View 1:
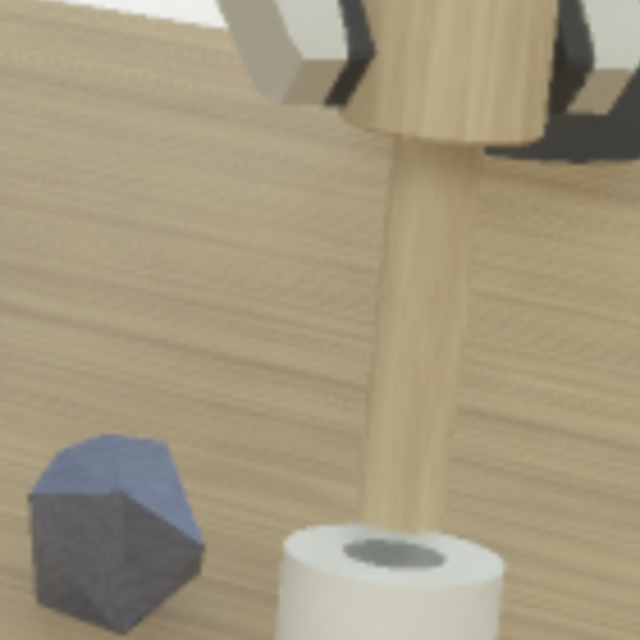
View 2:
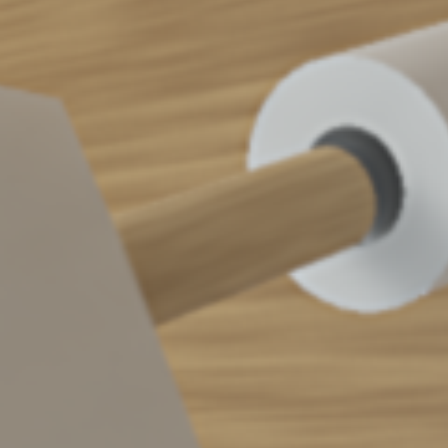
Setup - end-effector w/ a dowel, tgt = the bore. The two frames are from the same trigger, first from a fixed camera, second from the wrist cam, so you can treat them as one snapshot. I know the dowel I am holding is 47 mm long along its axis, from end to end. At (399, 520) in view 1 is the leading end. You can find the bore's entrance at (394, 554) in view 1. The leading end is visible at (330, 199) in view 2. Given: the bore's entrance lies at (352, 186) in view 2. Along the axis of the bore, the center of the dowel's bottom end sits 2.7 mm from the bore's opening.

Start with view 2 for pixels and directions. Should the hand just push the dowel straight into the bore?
Yes. It's lined up and straight, so push it straight in.
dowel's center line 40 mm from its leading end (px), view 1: (451, 19)
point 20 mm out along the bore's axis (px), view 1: (418, 306)
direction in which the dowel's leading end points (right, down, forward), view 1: [-0.09, 0.98, 0.17]
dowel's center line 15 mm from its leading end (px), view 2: (189, 251)
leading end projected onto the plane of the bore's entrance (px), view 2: (353, 190)
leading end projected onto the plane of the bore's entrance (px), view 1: (395, 553)
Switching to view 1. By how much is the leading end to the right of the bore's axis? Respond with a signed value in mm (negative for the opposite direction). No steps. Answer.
0.1
